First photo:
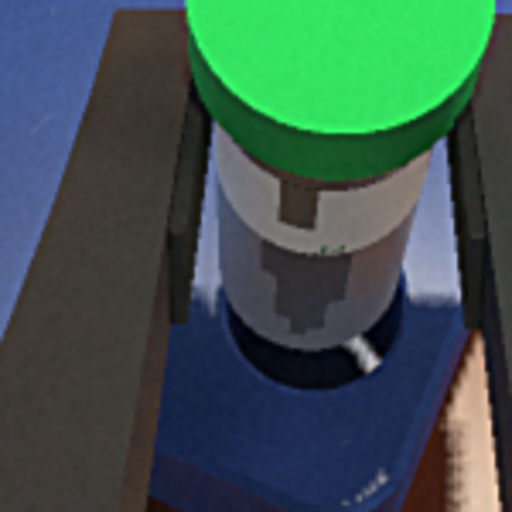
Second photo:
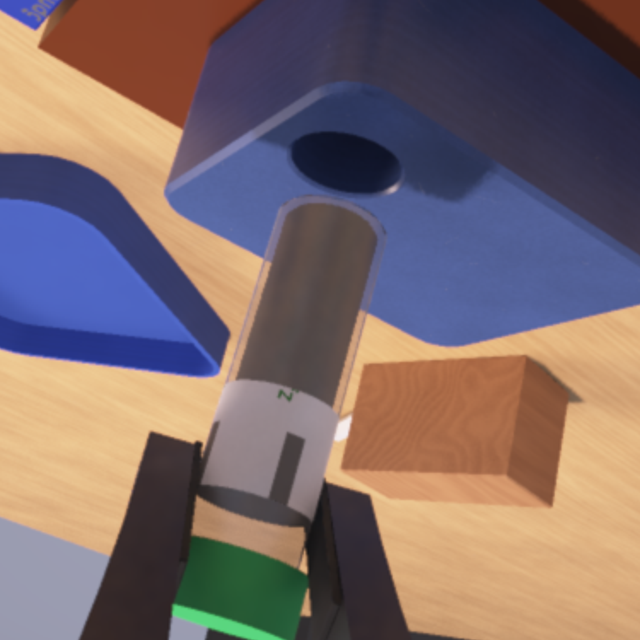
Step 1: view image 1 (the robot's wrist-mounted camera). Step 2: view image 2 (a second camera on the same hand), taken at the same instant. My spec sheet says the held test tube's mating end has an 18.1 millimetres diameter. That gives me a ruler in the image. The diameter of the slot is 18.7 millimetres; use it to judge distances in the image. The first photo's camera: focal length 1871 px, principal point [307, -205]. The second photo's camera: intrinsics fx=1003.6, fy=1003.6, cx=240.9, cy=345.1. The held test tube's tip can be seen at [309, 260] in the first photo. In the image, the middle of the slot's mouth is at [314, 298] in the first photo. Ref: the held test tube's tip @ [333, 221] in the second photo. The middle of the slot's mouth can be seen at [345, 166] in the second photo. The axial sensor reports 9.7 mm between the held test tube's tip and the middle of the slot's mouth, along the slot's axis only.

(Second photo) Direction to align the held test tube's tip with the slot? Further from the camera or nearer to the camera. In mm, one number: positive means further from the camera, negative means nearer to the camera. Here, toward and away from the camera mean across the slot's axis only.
-1

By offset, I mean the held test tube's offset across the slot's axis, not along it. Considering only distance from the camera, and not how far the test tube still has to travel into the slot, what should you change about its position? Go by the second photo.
Move it closer to the camera

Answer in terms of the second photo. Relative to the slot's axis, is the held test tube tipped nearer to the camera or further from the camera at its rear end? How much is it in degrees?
0°

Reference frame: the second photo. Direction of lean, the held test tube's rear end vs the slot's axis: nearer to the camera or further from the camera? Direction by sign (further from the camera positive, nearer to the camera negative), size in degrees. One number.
0

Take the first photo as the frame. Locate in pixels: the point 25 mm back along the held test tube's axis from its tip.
[318, 178]

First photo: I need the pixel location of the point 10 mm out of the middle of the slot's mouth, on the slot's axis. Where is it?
[314, 270]

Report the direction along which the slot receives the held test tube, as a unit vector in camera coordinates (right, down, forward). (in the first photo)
[0.00, 0.51, 0.86]

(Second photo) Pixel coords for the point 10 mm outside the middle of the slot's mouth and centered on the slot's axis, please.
[331, 219]

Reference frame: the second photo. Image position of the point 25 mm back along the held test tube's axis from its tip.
[293, 361]

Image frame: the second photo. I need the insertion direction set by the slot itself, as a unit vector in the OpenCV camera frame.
[0.25, -0.91, 0.34]

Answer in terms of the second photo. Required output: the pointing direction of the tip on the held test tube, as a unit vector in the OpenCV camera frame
[0.28, -0.90, 0.34]

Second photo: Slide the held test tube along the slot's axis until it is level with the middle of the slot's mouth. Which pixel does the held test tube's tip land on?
[346, 170]

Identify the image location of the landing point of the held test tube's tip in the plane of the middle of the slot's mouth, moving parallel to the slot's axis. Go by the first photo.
[309, 288]
